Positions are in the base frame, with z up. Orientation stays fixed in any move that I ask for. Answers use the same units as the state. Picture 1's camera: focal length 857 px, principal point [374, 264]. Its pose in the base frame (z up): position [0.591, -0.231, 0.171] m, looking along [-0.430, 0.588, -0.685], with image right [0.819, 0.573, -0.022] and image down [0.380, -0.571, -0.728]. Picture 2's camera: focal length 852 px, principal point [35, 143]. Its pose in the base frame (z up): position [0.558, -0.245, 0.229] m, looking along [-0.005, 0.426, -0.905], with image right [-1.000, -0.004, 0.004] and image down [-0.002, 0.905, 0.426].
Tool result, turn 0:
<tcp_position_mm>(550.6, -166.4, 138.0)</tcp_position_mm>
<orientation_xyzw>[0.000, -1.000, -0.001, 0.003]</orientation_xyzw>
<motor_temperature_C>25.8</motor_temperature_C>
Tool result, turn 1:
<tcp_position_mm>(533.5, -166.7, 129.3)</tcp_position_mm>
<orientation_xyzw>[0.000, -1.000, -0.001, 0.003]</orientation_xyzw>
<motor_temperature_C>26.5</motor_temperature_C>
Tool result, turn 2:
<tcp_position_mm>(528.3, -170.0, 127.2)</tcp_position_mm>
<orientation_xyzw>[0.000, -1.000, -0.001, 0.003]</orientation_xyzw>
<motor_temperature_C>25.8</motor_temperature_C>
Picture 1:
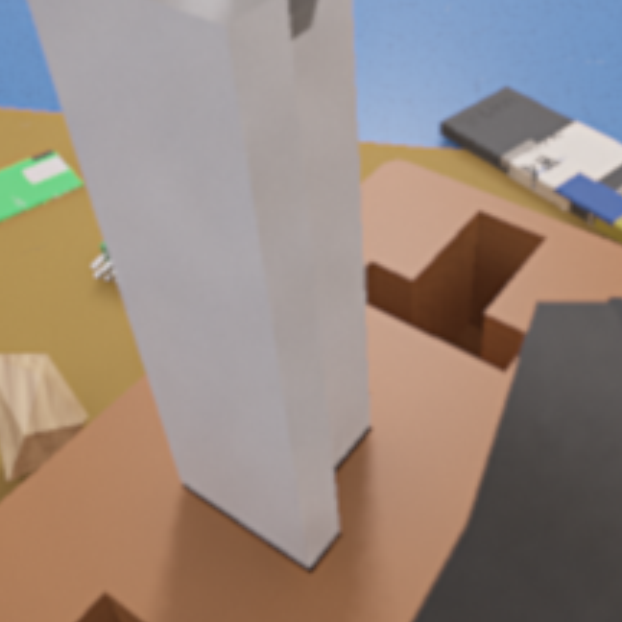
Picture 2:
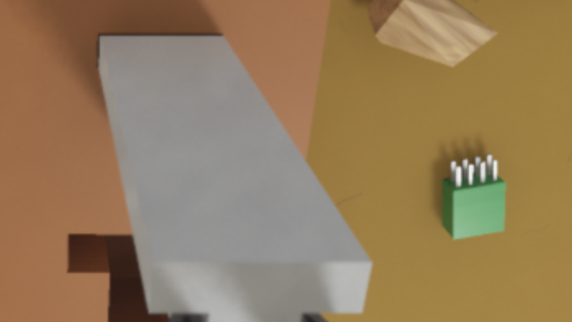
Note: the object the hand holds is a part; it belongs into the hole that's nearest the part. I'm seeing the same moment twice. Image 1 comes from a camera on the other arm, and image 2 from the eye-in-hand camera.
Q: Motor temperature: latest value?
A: 25.8 C

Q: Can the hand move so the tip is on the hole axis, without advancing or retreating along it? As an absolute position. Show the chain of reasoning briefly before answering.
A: Now at (528.3, -170.0, 127.2)
Move by (0.2, 0.0, 0.0)
x: 528.3 + 0.2 = 528.5
y: -170.0 + 0.0 = -170.0
z: 127.2 + 0.0 = 127.2
=> (528.5, -170.0, 127.2)
